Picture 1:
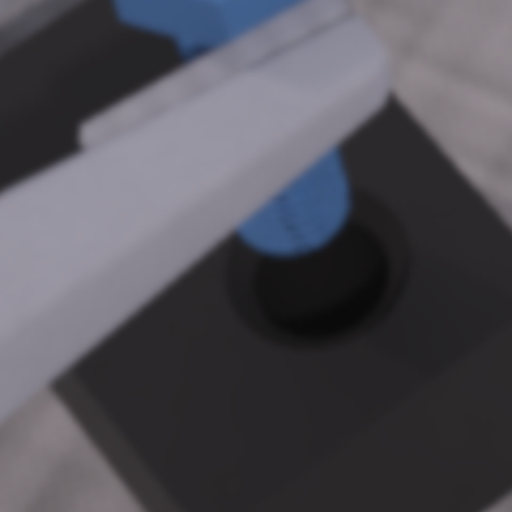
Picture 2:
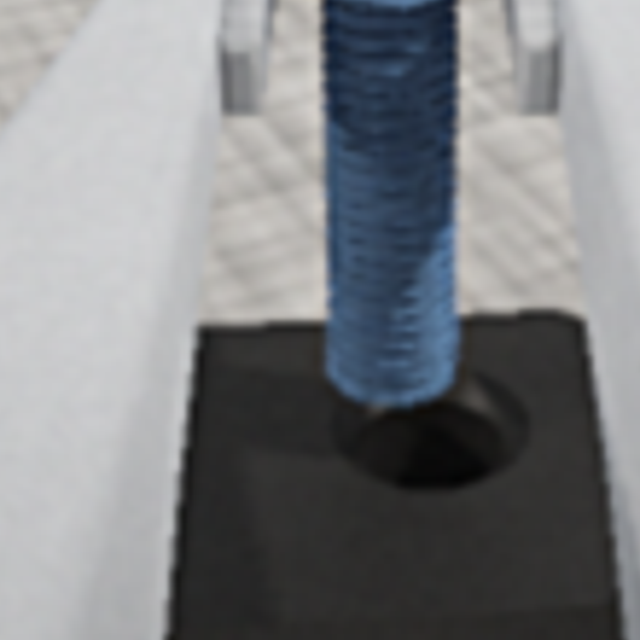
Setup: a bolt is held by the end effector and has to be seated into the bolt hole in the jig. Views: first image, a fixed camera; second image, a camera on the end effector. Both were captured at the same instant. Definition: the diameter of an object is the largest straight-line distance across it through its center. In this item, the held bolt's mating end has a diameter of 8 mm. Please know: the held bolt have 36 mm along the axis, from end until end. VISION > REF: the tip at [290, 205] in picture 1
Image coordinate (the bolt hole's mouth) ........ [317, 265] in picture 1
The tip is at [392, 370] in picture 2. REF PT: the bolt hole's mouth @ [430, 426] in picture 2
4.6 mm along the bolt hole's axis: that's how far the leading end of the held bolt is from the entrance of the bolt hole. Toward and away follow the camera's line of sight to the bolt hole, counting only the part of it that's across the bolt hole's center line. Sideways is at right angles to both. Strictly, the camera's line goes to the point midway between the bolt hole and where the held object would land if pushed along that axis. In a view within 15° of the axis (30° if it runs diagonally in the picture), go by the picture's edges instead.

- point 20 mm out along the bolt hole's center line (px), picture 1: [263, 113]
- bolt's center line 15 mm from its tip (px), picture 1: [256, 83]
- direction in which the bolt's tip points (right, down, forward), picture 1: [0.04, 0.58, 0.81]
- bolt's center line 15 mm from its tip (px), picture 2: [390, 169]
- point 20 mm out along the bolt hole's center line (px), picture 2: [431, 171]
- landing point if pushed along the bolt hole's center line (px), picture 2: [392, 424]
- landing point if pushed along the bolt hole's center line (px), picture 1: [302, 238]
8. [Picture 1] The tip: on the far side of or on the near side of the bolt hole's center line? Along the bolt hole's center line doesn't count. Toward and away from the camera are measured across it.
far side
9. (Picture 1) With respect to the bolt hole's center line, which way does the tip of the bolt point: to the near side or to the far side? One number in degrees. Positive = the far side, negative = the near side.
-1
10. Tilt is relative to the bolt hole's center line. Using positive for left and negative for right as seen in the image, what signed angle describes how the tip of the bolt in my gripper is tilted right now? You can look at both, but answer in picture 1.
2°
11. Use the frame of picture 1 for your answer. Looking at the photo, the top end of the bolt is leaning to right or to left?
right
